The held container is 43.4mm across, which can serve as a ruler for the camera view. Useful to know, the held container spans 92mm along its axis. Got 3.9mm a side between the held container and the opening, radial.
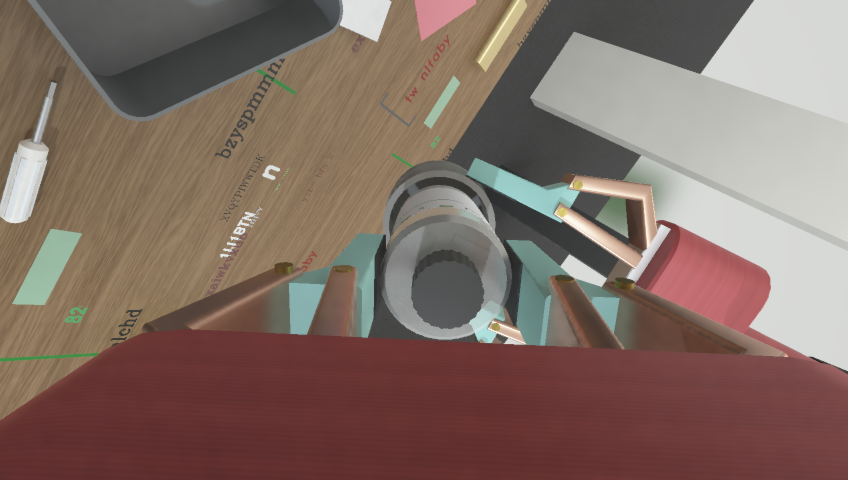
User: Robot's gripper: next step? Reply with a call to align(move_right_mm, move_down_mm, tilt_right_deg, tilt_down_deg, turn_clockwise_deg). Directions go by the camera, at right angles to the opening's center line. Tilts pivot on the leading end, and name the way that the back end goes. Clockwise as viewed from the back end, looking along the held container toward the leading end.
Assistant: align(0.0, 0.0, 0, 0, 0)
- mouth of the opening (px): (438, 226)
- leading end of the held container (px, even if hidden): (438, 227)
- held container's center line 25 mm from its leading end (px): (440, 239)
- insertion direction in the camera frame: [0.01, -0.23, 0.97]
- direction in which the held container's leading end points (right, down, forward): [0.01, -0.23, 0.97]
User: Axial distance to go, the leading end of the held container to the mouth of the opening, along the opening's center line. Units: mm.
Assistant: Can't tell exactly from nearly end-on: roughly 0 to 17 mm. A look from the side would help.
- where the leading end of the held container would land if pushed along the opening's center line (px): (438, 226)
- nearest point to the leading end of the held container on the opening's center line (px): (438, 227)
